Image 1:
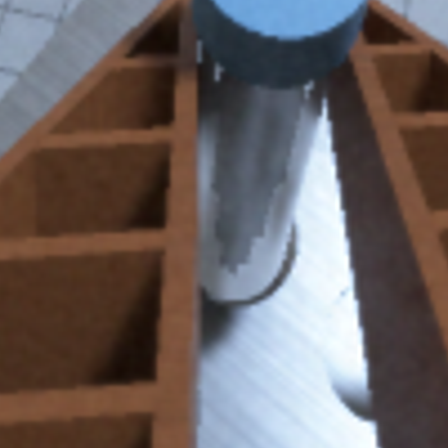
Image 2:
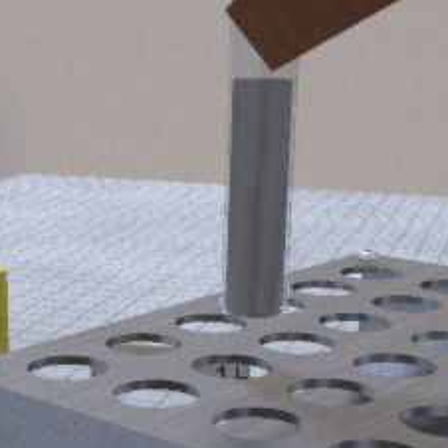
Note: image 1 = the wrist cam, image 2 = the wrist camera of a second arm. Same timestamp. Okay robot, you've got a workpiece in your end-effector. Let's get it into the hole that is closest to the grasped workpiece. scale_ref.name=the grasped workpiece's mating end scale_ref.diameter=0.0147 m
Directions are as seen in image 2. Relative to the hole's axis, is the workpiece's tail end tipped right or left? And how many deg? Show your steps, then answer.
Bottom at [253, 311]
50 mm back along its center line: [262, 80]
If it were straight, that would be at [262, 80]
The difference has a component of 0.3 px right
At about 4.82 px/mm, that's 0.3 / 4.82 = 0.1 mm
Its tail end leans asin(0.1 / 50) = 0° that way
Answer: 0°
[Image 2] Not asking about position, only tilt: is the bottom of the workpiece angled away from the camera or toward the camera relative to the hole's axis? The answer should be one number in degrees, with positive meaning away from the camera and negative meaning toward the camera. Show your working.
If it were straight, the workpiece would be seen about 75° from end-on
It's seen about 77° from end-on
Its tail end leans 77 - 75 = 2° away from the camera, so its bottom points toward the camera
Answer: -2
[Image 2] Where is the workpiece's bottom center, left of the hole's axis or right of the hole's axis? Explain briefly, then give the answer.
Bottom at [253, 311], hole at [231, 366]
Gap along the axis ≈ 13.3 mm
Pushed straight in, it lands at [251, 368]
Its miss has a component of 19.7 px right
Scale that way ≈ 4.5 px/mm
Offset = 19.7 / 4.5 = 4.4 mm
Answer: Right
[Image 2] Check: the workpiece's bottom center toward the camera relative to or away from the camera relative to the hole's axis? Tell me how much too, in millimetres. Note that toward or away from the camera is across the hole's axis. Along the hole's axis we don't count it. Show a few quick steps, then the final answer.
Image 2: bottom at [253, 311], hole at [231, 366]
Image 1: bottom at [235, 244], hole at [240, 238]
Let g be the gap along the axis, d the offset away from image 2's camera, and s the offset to the right in image 2
s ≈ 4.4 mm
In image 2 it looks 12.3 mm out along the axis: 0.96 g + 0.3 d = 12.3
In image 1 it looks -0.7 mm across the axis (right is positive): 0.99 d + 0.13 s = -0.7
Solving: g = 13.2 mm, d = -1.3 mm
Answer: Toward, 1.3 mm
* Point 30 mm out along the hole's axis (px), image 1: [247, 170]
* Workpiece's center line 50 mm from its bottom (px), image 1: [258, 111]
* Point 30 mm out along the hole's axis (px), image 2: [236, 235]
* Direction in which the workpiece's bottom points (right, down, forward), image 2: [0.00, 0.97, 0.25]
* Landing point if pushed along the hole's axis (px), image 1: [233, 271]
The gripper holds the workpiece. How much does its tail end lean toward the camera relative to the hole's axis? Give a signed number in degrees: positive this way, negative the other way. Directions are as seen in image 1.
0
